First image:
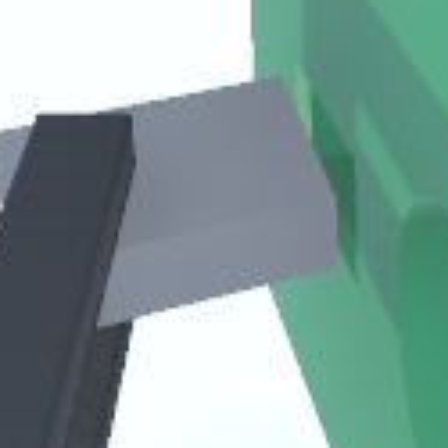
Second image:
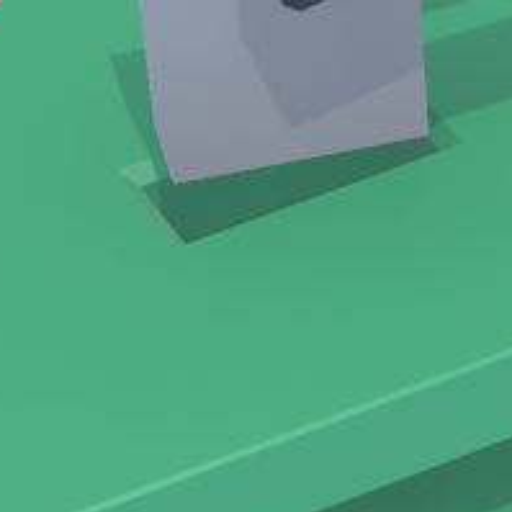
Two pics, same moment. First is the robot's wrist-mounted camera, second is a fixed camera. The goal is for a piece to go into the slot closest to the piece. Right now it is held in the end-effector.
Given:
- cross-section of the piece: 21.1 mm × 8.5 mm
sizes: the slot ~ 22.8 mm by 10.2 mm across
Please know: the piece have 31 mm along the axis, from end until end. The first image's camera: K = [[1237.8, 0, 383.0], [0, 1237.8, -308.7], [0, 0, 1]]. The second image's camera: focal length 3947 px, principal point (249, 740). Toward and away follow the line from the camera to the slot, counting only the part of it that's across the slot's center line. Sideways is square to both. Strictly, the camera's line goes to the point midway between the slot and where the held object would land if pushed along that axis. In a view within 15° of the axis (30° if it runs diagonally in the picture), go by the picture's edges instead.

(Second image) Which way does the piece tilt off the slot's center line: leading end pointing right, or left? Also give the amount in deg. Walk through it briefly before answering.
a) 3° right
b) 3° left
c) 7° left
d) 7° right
Leading end at (290, 130)
10 mm back along its center line: (280, 26)
If it were straight, that would be at (274, 25)
The difference has a component of 6.0 px right
At about 12.57 px/mm, that's 6.0 / 12.57 = 0.5 mm
Its rear end leans asin(0.5 / 10) = 3° that way, so its leading end points left
Answer: b

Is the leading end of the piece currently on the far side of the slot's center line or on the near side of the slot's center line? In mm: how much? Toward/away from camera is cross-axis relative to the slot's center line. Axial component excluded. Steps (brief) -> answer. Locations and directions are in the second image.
The second image: leading end at (290, 130), slot at (288, 156)
The first image: leading end at (306, 165), slot at (323, 163)
Let g be the gap along the axis, d the offset away from the second image's camera, and s the offset to the right in the second image
s ≈ 0.5 mm
In the second image it looks 2.1 mm out along the axis: 0.83 g + 0.56 d = 2.1
In the first image it looks 1.8 mm out along the axis: 0.98 g - 0.16 d - 0.15 s = 1.8
Solving: g = 2.0 mm, d = 0.7 mm
Answer: far side, 0.7 mm

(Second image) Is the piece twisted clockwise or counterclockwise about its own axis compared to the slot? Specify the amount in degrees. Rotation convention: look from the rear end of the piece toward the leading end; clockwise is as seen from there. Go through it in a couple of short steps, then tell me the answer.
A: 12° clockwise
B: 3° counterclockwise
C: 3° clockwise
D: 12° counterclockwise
Across its leading end, its midline runs from (163, 154) to (416, 106)
Matched to the slot, that would run from (171, 169) to (407, 92)
So it's rolled about 12° clockwise
Answer: A
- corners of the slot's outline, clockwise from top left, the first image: (298, 77), (351, 167), (353, 264), (300, 160)
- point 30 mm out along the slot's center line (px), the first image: (36, 210)
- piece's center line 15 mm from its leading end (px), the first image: (166, 196)
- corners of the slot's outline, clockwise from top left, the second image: (137, 172), (388, 82), (440, 140), (184, 233)
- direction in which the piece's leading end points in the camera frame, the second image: [0.08, 0.72, 0.69]
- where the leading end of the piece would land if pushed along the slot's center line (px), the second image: (293, 151)
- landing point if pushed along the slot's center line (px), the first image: (325, 162)

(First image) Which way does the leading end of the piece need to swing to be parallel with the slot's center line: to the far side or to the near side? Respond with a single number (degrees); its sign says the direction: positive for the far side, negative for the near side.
-1
